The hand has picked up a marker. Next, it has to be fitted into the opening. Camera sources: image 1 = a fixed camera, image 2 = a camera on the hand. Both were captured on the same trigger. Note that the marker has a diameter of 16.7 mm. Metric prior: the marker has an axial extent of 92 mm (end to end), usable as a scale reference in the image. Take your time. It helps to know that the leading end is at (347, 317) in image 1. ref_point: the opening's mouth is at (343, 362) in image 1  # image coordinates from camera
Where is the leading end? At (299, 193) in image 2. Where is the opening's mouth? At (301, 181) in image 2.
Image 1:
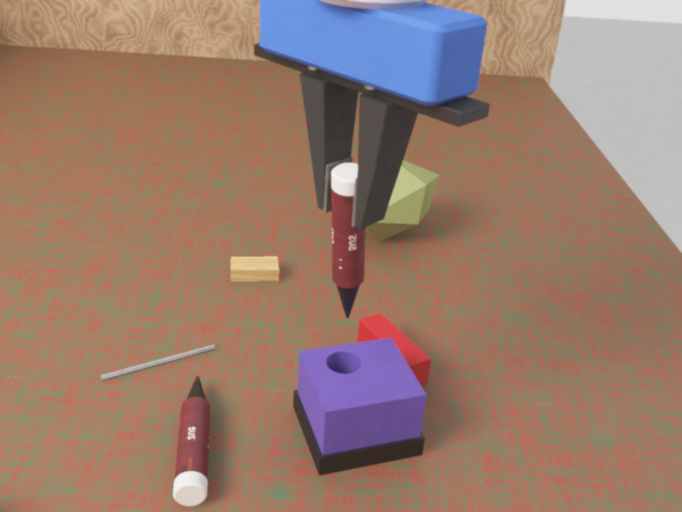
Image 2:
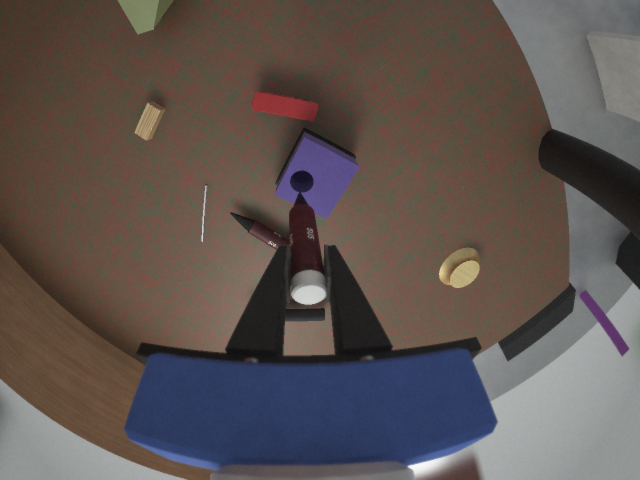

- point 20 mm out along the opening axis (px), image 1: (345, 333)
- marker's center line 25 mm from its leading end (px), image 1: (348, 281)
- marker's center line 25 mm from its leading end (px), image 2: (301, 212)
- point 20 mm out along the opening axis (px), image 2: (301, 190)
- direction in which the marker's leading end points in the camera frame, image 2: [-0.09, -0.66, 0.74]
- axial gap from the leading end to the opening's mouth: 30 mm
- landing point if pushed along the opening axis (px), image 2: (300, 180)
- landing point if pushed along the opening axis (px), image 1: (344, 360)
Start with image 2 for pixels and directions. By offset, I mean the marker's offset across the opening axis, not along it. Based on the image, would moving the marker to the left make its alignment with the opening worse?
Yes
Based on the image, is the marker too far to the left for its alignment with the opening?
Yes
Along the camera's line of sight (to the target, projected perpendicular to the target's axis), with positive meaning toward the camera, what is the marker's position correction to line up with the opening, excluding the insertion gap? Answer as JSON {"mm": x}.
{"mm": -1}
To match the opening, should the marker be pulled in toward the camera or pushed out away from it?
Pushed out
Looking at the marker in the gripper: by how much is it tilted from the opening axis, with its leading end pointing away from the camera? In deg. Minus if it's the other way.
-8
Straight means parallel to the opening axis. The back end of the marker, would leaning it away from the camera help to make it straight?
No
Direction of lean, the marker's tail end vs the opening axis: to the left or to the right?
right
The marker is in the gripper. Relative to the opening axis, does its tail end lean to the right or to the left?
right
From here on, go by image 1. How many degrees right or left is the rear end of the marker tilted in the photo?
3° left.
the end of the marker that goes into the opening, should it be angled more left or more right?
left
